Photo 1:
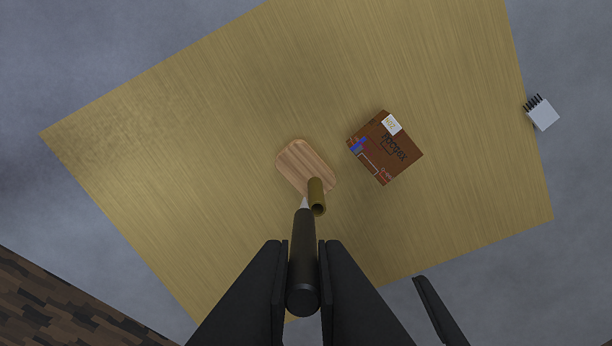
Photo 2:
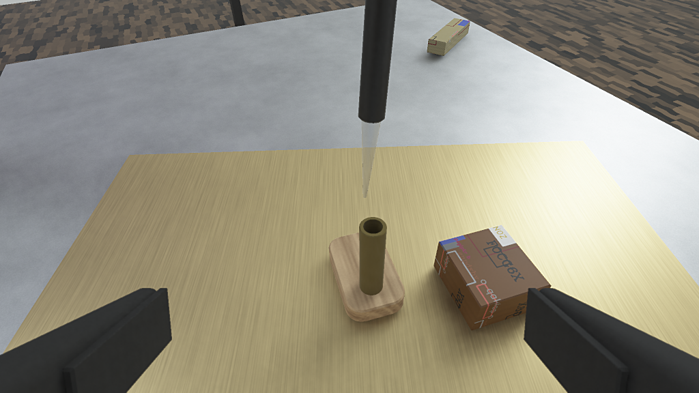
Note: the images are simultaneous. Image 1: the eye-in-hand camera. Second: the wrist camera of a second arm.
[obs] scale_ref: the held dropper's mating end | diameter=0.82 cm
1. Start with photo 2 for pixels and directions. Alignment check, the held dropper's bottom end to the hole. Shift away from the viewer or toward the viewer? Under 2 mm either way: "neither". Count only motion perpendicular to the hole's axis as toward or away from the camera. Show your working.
Photo 2: tip at (364,197), hole at (373,226)
Photo 1: tip at (304,198), hole at (317,209)
Let g be the gap along the axis, d the offset away from photo 2's camera, and s the offset to the right in photo 2
s ≈ -4.0 mm
In photo 2 it looks 13.5 mm out along the axis: 0.67 g + 0.74 d + 0.01 s = 13.5
In photo 1 it looks -8.1 mm out along the axis: 0.46 g - 0.85 d - 0.25 s = -8.1
Solving: g = 5.2 mm, d = 13.5 mm
Answer: Toward

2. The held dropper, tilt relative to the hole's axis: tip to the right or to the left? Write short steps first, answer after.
Tip at (364,197)
50 mm back along its center line: (373,90)
If it were straight, that would be at (365,99)
The difference has a component of 7.7 px to the right
At about 2.62 px/mm, that's 7.7 / 2.62 = 2.9 mm
Its rear end leans asin(2.9 / 50) = 3° that way, so its tip points to the left
Answer: Left

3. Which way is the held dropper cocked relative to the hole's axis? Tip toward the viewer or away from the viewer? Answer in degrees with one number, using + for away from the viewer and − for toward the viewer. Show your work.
If it were straight, the held dropper would be seen about 47° from end-on
It's seen about 56° from end-on
Its rear end leans 56 - 47 = 9° away from the viewer, so its tip points toward the viewer
Answer: -9
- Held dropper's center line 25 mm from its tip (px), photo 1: (304,209)
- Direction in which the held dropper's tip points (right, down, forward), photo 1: [0.00, -0.18, 0.98]
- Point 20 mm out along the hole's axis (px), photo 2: (374,193)
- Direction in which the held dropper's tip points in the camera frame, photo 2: [-0.05, 0.82, 0.57]
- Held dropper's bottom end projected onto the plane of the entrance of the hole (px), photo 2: (364,204)
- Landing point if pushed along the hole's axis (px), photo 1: (304,194)

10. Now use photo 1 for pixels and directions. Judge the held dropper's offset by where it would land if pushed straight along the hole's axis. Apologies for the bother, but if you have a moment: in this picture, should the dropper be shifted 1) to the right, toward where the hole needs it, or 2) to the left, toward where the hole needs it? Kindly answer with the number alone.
1

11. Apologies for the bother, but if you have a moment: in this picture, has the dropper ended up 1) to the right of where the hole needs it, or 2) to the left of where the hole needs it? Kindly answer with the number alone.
2
